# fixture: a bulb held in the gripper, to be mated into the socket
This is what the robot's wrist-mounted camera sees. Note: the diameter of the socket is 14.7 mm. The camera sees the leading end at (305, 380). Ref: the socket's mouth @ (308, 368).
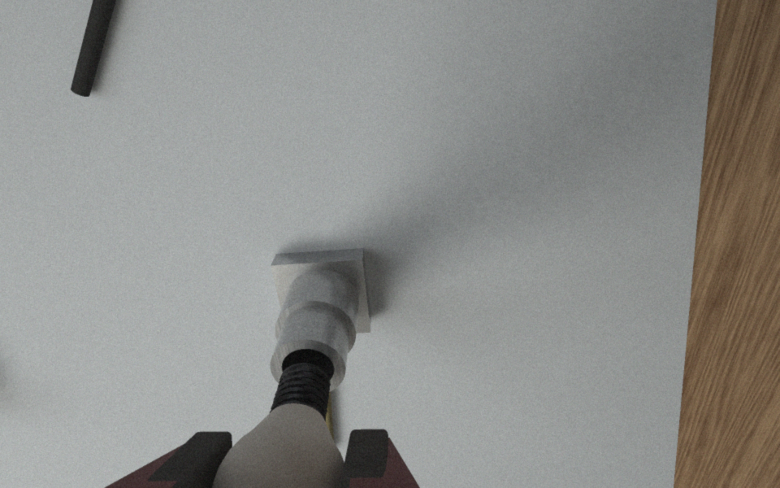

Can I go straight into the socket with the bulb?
Yes. It's lined up and straight, so guide it straight in.
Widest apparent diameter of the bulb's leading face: 50 px
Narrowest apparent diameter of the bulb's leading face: 36 px
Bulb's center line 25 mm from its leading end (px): (287, 465)
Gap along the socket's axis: 4.2 mm
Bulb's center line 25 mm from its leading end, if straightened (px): (287, 465)
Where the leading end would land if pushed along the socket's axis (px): (308, 369)
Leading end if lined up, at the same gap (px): (305, 380)
